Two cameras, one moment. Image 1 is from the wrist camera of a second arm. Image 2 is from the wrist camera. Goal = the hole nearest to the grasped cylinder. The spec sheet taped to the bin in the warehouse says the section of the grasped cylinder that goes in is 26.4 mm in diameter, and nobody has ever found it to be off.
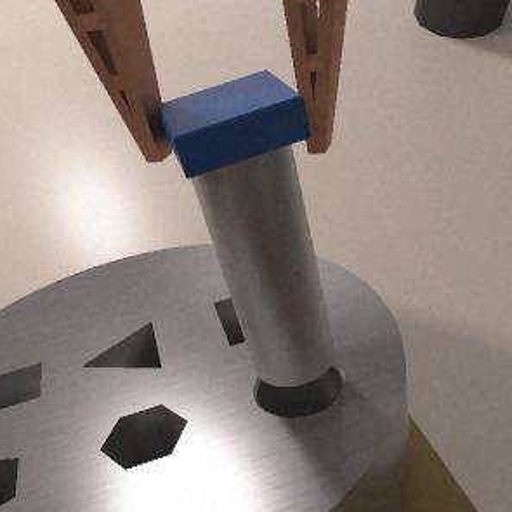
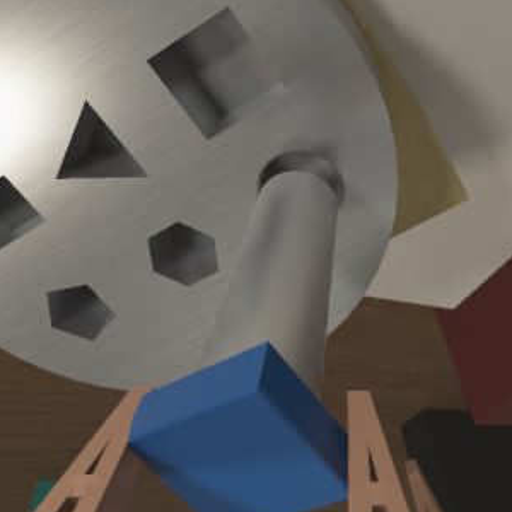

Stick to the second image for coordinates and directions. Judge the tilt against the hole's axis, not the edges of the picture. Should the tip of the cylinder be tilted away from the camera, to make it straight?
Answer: Yes

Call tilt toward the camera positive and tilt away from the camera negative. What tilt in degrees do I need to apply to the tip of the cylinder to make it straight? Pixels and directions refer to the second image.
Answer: -3°

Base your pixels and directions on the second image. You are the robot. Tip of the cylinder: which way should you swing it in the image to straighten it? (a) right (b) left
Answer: b
